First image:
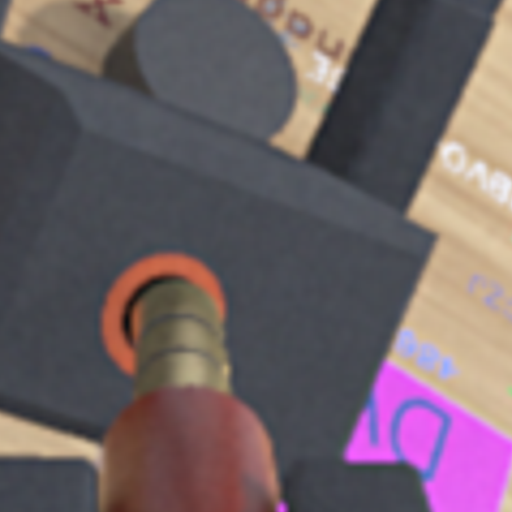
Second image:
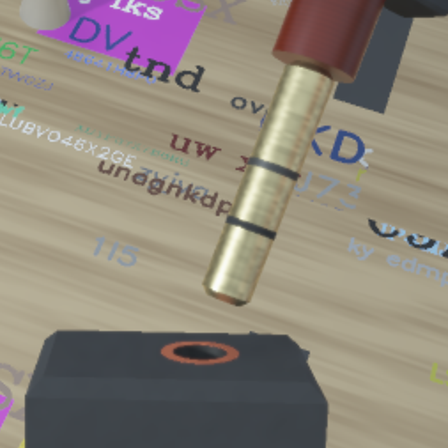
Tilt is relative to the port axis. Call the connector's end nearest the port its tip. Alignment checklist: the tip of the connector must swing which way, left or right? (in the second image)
right

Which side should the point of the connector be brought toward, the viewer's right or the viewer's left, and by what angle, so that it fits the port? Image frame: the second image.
The viewer's right, 19°

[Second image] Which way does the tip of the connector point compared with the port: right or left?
Left

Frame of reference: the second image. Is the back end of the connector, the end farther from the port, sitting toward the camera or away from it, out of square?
Away from it

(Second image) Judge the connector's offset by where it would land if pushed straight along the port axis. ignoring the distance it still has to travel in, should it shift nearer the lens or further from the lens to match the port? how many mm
further from the lens, 1.1 mm

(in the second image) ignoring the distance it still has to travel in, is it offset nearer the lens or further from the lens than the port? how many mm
nearer the lens, 1.1 mm

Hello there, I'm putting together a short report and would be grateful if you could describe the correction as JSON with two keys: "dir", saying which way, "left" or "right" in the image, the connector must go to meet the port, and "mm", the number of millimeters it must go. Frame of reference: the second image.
{"dir": "left", "mm": 2.6}

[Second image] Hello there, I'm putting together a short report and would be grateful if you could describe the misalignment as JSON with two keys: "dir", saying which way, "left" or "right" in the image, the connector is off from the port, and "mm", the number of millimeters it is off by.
{"dir": "right", "mm": 2.6}

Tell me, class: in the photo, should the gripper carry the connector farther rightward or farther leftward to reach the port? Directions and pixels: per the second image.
It should carry it farther leftward.
